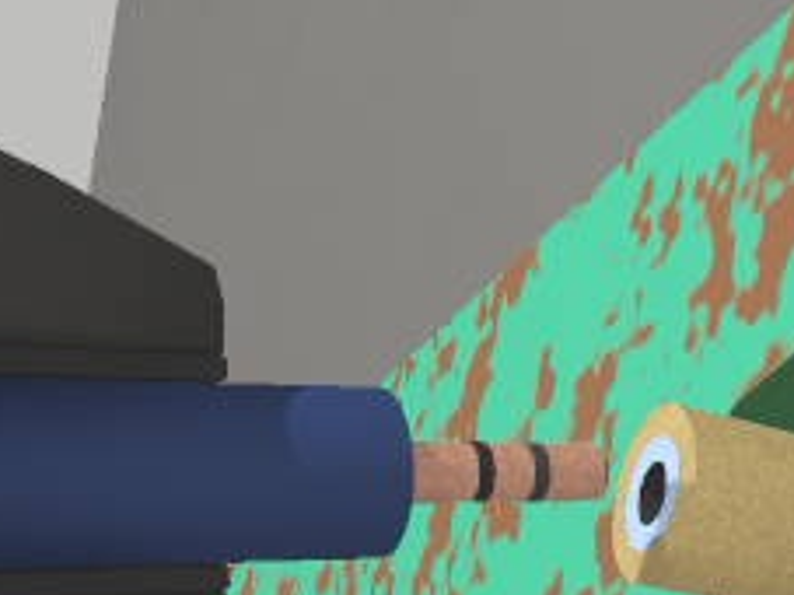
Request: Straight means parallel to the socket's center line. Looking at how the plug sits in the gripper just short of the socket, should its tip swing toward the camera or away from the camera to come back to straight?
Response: Its tip should swing 8° toward the camera.
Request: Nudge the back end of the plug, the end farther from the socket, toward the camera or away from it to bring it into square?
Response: Away from it
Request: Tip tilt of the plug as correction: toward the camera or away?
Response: As correction, the tip should be tilted 8° toward the camera.
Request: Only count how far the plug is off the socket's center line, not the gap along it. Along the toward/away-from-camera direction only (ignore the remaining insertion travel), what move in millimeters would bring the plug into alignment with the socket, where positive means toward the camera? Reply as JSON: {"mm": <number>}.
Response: {"mm": -3.0}
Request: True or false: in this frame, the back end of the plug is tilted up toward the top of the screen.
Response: False
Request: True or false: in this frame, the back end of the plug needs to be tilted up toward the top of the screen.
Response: True
